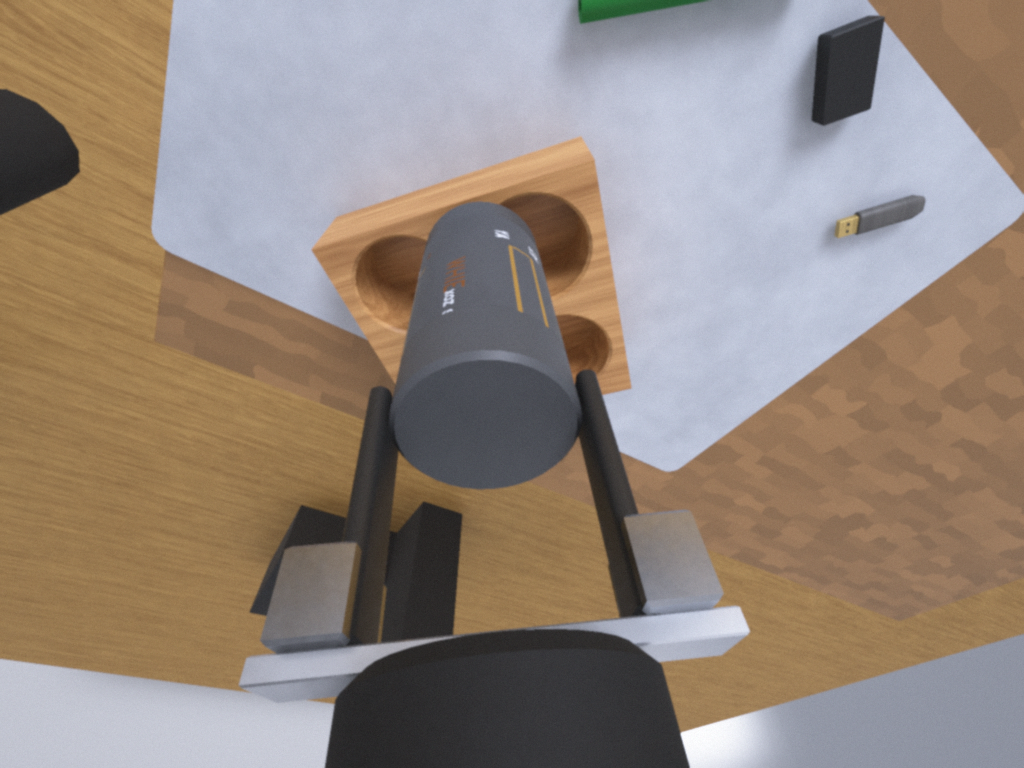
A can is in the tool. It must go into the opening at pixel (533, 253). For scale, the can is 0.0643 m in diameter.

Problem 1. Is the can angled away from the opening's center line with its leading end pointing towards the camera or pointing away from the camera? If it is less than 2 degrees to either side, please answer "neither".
neither
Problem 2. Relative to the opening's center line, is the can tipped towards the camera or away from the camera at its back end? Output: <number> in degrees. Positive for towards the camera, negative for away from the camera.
1
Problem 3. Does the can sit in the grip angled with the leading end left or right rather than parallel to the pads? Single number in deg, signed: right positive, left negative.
1
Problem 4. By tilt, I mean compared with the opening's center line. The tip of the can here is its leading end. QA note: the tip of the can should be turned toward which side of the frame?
Right
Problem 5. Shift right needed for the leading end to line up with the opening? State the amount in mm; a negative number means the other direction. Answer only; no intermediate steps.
30.7
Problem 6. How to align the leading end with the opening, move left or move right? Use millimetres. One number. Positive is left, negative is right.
-30.7
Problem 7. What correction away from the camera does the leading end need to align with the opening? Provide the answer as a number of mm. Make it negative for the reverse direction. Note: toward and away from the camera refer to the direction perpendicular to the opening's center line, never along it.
2.7
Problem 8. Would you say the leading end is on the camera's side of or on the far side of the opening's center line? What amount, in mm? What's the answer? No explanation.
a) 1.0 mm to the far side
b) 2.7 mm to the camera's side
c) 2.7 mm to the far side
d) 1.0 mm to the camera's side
b
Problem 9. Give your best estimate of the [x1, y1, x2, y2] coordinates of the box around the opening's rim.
[478, 195, 589, 301]
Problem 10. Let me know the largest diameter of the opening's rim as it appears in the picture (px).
112
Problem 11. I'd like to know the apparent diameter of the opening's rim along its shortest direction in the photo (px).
105
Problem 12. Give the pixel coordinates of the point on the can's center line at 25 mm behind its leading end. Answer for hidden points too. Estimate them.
[482, 277]
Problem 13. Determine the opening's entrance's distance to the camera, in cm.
27.8 cm
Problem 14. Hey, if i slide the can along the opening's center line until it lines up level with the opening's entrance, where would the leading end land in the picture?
[482, 249]
